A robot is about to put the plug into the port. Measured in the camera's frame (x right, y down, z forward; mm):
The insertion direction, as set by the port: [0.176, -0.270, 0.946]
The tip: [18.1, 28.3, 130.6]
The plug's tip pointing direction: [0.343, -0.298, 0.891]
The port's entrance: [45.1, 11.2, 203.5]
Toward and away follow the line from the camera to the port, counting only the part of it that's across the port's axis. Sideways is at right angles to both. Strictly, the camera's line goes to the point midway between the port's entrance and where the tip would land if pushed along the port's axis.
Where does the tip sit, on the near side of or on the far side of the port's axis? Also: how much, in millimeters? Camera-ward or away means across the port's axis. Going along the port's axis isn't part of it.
near side, 4.4 mm

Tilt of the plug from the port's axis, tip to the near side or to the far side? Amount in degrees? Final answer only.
near side, 2°

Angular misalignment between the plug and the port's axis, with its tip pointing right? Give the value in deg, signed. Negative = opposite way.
10

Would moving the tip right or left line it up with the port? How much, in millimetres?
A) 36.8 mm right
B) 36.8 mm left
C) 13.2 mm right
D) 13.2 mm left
C
